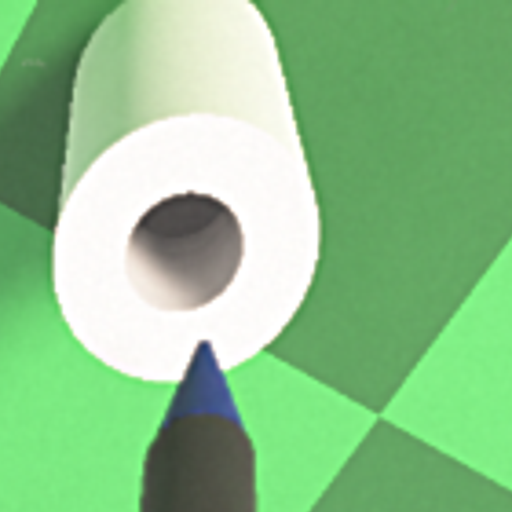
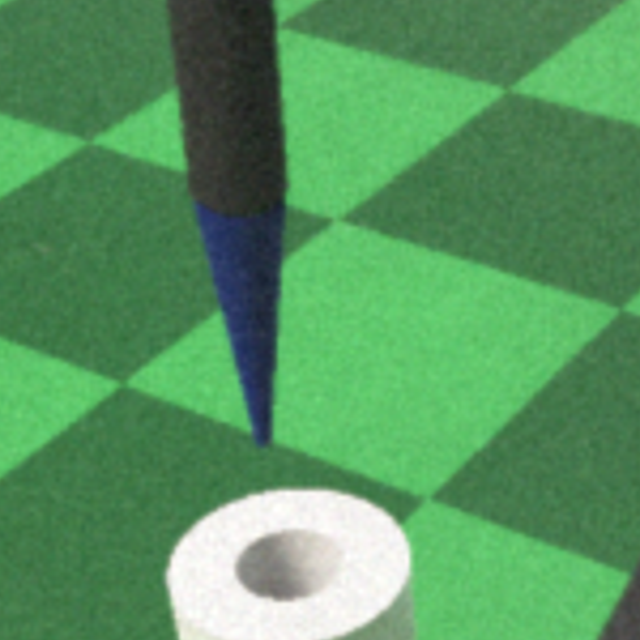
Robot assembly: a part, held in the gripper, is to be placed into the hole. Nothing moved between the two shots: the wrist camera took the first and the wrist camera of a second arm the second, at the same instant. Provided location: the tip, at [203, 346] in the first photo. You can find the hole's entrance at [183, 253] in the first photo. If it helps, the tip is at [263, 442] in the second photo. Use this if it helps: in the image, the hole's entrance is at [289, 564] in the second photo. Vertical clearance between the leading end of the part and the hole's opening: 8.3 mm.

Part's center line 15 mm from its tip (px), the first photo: [200, 432]
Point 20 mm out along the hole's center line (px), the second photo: [256, 334]
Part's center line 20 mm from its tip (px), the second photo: [239, 189]
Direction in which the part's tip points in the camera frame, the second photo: [-0.03, 0.76, 0.65]
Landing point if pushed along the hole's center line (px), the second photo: [276, 531]
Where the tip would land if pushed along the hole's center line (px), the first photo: [200, 308]
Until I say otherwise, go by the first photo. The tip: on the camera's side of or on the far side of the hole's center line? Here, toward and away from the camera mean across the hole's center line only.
Far side
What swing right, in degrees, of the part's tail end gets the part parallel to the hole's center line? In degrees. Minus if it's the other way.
+2
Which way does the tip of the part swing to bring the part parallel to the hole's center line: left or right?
Left
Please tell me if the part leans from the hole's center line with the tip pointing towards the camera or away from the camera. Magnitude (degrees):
1 degree towards
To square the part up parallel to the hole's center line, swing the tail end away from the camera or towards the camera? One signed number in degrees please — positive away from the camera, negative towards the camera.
-1
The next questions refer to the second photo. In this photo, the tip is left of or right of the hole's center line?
Left
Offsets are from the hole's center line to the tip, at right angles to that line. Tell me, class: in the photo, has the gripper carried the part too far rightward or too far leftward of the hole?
It has carried it too far leftward.
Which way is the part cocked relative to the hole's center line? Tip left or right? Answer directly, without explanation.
Left
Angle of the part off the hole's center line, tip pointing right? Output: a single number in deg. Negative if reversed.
-2
